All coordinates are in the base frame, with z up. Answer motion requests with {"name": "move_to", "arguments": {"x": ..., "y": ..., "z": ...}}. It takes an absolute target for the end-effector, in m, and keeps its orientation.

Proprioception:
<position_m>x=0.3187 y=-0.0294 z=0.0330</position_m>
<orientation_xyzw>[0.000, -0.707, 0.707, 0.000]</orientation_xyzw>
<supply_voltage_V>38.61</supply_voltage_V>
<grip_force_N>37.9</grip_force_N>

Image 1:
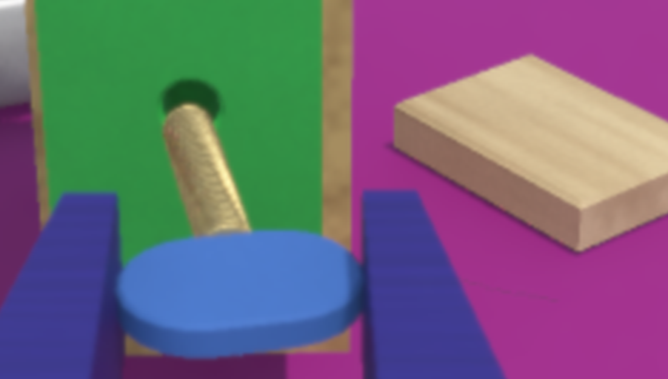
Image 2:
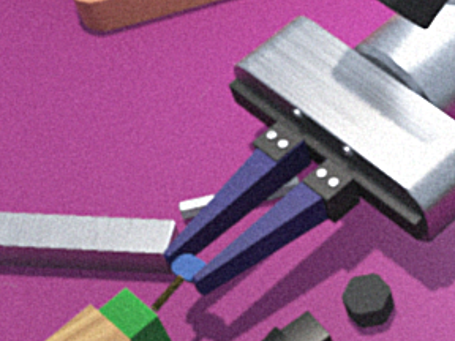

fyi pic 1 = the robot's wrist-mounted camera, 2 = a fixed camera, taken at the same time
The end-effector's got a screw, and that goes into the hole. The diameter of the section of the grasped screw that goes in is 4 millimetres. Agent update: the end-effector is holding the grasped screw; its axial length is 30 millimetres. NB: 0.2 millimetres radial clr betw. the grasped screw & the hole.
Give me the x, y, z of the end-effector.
x=0.3187 y=-0.0294 z=0.0330
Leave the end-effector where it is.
{"name": "move_to", "arguments": {"x": 0.3187, "y": -0.0294, "z": 0.0330}}
